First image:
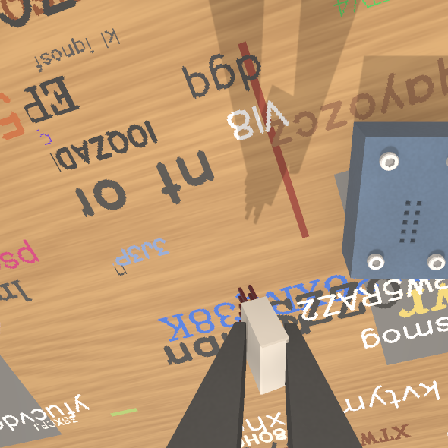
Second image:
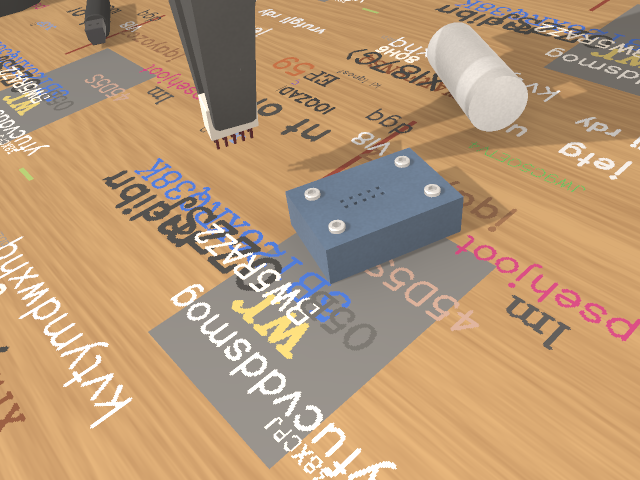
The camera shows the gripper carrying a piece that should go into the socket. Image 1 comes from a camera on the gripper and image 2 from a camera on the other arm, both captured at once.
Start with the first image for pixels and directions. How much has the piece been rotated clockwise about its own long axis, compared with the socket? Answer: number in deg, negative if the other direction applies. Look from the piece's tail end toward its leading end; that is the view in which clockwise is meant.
0

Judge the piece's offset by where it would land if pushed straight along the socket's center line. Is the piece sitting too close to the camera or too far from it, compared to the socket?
Too far

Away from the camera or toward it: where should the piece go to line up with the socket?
Toward it

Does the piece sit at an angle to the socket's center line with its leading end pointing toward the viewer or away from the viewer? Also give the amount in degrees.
toward, 6°

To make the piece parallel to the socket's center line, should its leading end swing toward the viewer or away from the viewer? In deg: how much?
away, 6°

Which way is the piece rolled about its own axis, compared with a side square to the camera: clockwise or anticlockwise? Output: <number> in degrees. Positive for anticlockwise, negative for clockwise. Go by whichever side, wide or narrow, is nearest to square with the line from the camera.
-18

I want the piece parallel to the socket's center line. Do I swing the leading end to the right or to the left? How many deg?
right, 21°

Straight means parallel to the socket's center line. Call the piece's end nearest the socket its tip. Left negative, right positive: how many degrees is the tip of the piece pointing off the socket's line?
-21°

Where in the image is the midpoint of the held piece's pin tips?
x=244, y=303

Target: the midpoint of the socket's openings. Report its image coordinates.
x=410, y=222

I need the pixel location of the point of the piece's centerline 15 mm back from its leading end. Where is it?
x=267, y=352

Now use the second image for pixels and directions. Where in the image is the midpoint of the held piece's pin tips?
x=233, y=139

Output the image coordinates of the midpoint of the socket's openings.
x=362, y=196

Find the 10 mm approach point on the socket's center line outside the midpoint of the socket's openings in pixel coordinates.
x=360, y=164

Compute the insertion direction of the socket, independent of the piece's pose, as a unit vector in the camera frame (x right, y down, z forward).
[0.10, 0.73, 0.67]

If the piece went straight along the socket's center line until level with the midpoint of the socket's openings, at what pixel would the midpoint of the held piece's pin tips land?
x=236, y=149

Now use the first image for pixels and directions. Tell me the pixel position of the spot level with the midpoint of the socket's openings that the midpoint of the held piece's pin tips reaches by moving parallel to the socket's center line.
x=245, y=293

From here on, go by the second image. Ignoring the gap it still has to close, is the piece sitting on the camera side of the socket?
No

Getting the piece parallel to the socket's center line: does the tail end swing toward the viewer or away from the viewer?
away
